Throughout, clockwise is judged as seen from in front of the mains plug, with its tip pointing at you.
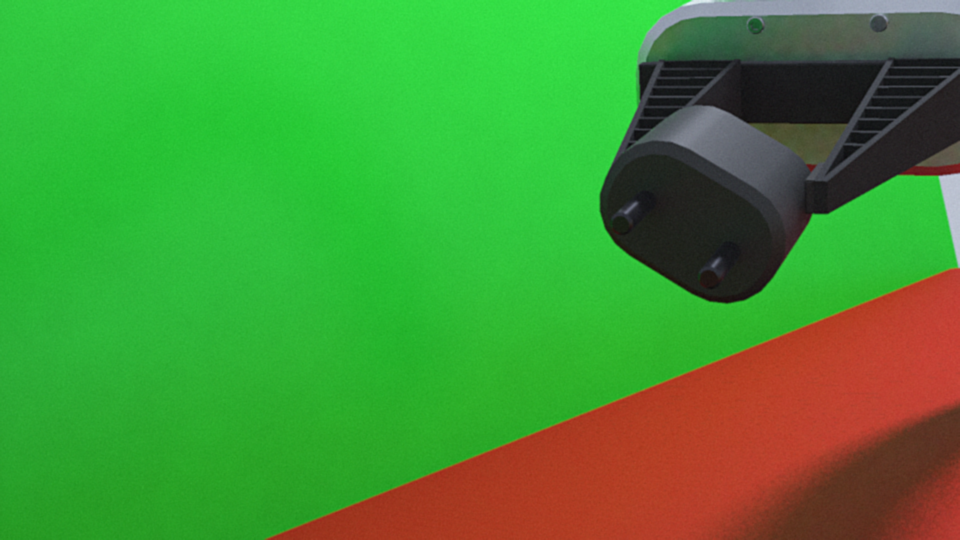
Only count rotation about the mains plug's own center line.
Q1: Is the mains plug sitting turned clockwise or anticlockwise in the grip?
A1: Clockwise

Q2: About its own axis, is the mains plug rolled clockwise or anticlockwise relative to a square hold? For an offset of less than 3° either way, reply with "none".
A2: Clockwise
